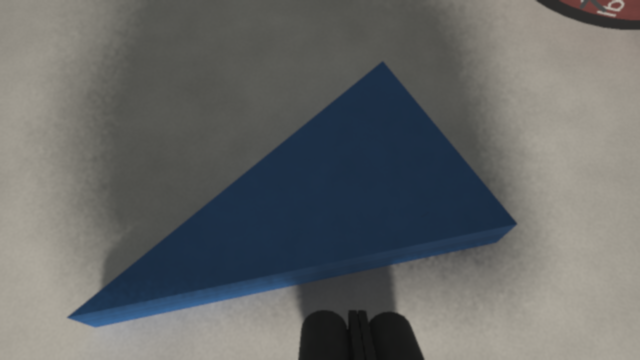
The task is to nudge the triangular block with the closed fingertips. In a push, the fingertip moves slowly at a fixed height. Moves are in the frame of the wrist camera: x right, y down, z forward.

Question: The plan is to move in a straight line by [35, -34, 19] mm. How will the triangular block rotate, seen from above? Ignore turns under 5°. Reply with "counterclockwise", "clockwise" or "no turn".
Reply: counterclockwise
